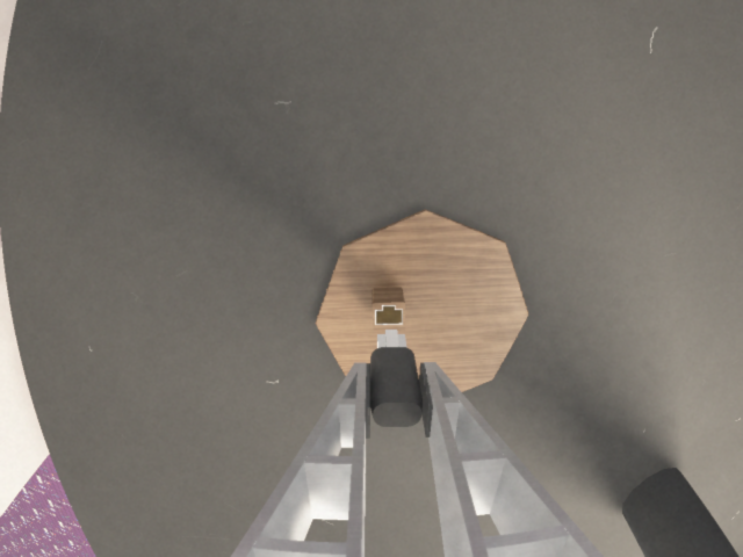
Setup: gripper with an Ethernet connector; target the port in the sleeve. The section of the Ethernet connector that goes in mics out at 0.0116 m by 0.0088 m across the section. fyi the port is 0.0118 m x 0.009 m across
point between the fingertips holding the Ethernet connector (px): x=394, y=377
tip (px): x=390, y=340
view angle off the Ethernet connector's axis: 29 degrees

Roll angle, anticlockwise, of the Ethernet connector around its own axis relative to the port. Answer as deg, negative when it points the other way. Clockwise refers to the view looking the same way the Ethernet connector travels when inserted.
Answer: -2
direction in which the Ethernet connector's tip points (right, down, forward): [0.00, -0.34, 0.94]

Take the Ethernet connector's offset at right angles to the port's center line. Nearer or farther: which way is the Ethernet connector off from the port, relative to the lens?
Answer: Farther

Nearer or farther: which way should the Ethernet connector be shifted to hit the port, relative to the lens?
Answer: Nearer
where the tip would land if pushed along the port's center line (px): x=389, y=324
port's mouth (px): x=389, y=317

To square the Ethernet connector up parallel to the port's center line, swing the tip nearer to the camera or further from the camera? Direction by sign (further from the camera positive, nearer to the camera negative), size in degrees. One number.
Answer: 0
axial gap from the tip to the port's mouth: 15 mm
